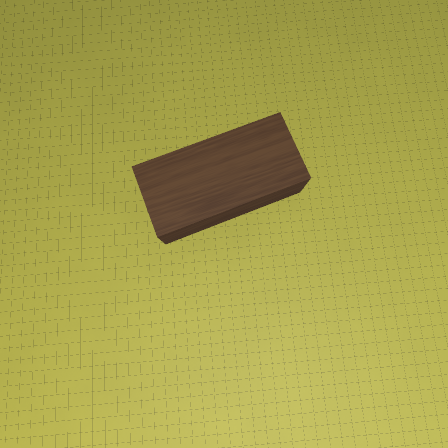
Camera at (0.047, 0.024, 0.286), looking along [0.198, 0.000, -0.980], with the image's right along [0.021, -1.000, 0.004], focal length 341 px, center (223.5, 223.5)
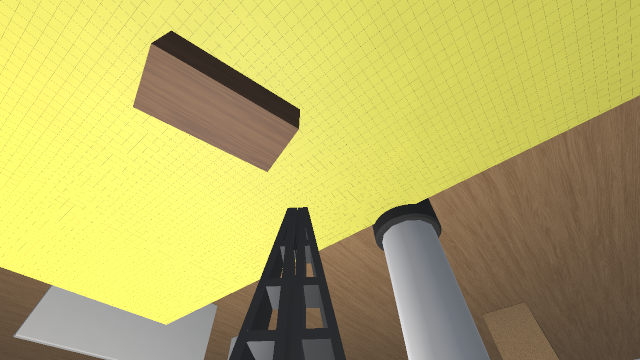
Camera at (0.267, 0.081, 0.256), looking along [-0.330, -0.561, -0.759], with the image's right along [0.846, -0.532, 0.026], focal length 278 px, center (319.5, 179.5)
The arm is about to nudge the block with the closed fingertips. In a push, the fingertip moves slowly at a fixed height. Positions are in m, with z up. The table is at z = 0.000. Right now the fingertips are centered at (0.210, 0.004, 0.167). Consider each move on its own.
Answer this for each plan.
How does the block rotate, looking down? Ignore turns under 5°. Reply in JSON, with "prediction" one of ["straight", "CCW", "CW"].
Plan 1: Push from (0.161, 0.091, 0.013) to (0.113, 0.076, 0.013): {"prediction": "CCW"}
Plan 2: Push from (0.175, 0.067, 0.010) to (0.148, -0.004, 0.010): {"prediction": "CW"}
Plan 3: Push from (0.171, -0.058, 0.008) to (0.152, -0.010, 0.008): {"prediction": "straight"}
